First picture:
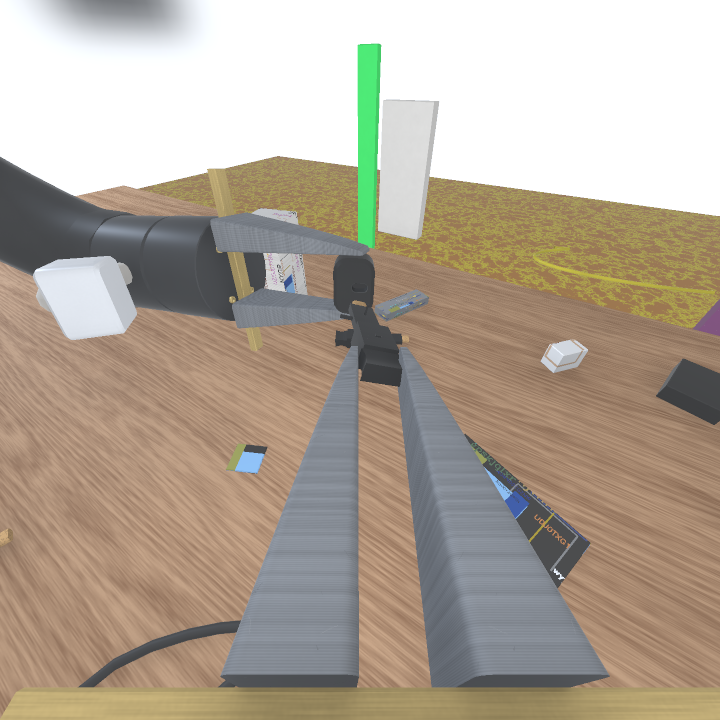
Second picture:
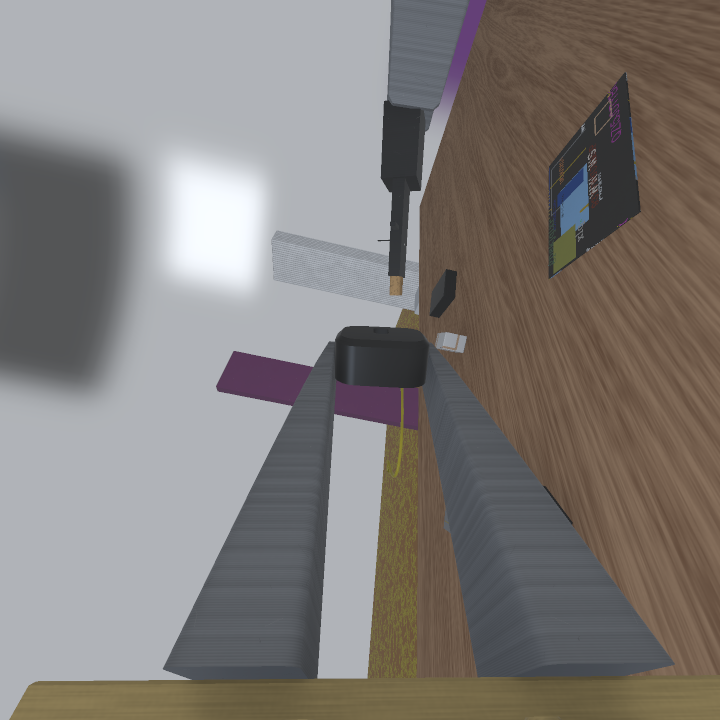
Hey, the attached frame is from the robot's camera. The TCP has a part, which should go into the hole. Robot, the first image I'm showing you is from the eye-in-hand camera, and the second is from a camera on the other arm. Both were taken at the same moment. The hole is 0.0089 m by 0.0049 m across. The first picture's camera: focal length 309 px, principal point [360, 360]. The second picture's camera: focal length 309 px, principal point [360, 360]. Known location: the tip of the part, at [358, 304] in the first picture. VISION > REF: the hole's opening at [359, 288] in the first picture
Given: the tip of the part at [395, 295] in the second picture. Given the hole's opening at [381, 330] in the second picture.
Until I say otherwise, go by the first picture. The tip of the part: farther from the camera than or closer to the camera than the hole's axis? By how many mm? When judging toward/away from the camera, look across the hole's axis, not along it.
farther, 4.5 mm

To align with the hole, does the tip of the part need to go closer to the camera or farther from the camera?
closer

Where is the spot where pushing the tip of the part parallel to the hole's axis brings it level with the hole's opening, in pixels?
[358, 295]

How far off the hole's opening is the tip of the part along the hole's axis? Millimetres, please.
13.2 mm

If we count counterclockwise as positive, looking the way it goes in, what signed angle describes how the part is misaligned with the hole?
-14°

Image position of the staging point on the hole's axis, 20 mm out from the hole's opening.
[359, 301]

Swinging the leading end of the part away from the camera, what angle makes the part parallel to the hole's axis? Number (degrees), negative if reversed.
0

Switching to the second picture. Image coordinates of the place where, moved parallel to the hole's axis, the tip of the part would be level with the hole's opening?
[393, 331]

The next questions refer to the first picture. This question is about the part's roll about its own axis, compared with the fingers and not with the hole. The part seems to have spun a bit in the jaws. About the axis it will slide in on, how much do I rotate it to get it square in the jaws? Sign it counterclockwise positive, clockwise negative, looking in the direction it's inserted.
14°

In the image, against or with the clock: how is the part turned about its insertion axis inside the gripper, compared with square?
with the clock

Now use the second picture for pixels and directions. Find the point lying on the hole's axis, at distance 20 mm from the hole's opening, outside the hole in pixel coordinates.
[384, 275]

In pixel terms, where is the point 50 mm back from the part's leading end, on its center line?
[404, 137]

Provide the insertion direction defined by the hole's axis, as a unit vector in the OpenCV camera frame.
[-0.04, 0.94, 0.33]

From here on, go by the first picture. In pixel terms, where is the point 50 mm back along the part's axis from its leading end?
[374, 350]

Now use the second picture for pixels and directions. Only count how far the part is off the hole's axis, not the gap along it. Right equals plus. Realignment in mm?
-4.5 mm
